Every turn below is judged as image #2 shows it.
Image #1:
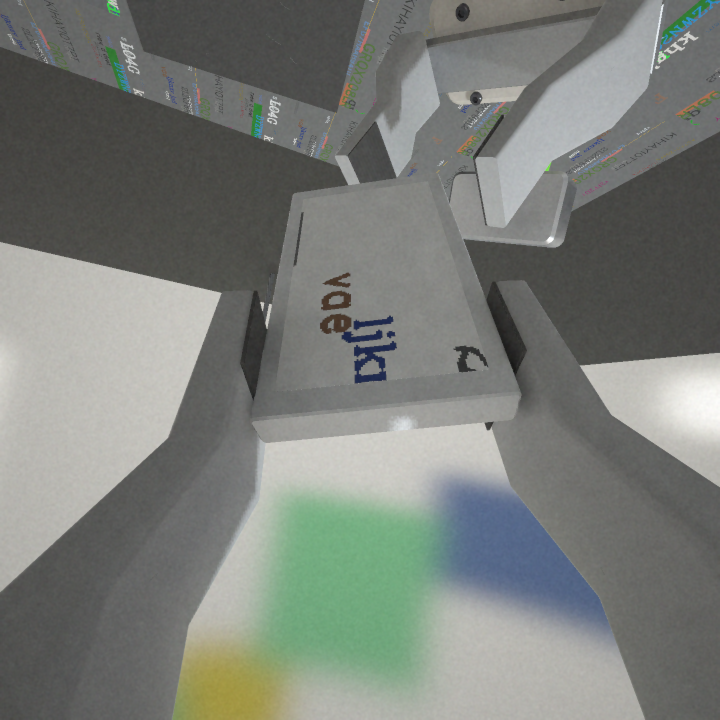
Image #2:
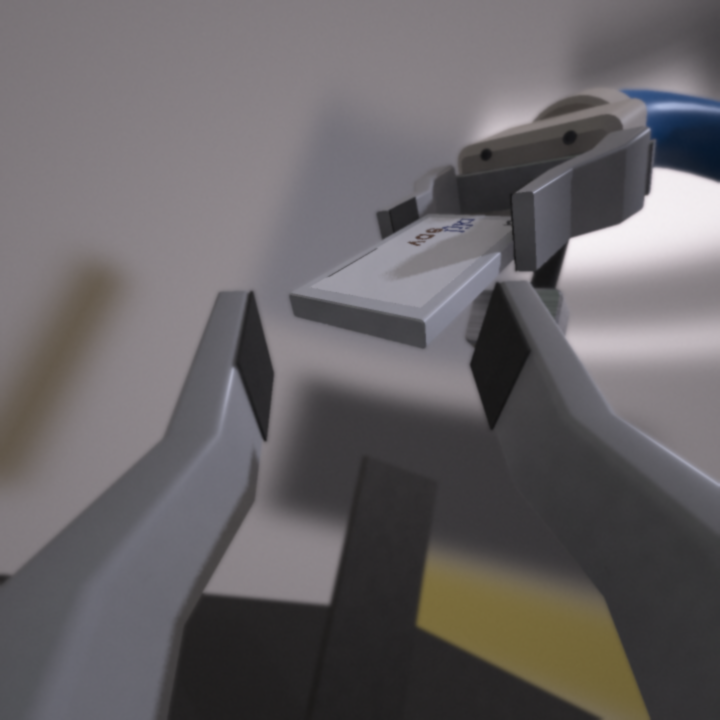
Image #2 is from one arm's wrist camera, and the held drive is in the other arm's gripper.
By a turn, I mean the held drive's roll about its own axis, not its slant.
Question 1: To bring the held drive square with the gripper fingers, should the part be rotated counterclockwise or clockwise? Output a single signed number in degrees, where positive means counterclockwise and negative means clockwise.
7.6
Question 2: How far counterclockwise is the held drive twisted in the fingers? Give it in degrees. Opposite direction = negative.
-7.6
